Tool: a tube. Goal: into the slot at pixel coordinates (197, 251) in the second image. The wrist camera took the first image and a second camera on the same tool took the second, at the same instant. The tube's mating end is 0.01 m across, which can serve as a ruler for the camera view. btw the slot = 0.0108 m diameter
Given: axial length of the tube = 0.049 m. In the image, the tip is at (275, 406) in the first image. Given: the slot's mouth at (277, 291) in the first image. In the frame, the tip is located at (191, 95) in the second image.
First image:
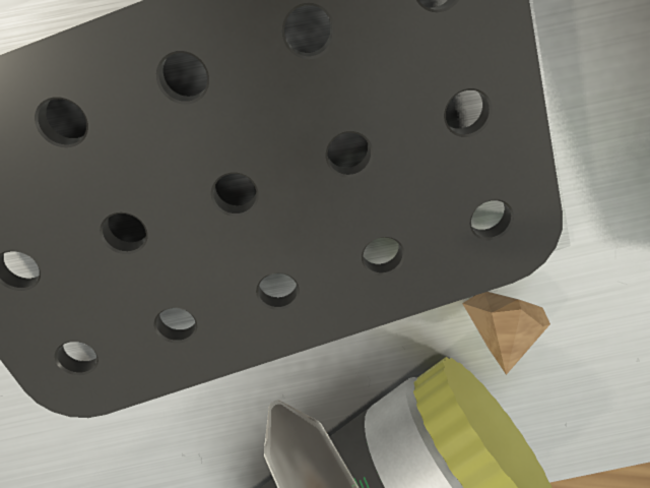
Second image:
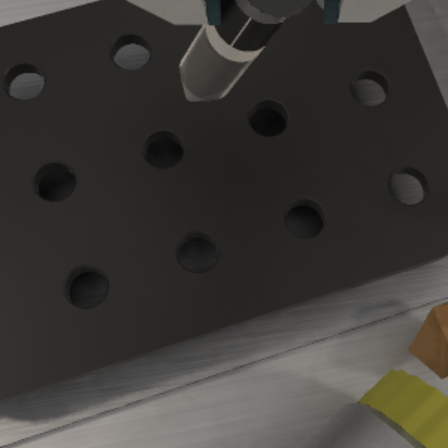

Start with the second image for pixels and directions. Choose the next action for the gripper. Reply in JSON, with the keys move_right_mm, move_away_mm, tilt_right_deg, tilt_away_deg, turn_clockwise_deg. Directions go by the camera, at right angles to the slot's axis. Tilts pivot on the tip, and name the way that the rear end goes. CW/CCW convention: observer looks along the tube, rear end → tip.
{"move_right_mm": -1.2, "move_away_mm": -14.6, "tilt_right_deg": -19, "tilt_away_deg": 1, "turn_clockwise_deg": 0}
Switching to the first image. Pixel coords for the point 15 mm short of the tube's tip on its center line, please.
(309, 471)
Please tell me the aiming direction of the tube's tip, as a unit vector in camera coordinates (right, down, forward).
[-0.40, -0.41, 0.82]
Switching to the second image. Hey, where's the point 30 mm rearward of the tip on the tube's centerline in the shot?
(248, 13)
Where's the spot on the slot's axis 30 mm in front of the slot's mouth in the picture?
(194, 217)
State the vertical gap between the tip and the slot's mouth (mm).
61.0 mm
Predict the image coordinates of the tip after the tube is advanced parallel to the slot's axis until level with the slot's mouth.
(198, 198)
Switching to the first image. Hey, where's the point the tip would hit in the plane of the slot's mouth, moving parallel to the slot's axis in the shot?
(275, 243)
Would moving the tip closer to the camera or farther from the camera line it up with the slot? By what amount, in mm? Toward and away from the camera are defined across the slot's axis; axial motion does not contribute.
farther, 14.7 mm
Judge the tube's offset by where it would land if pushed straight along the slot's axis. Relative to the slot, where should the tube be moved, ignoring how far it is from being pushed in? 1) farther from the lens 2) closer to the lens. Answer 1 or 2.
1
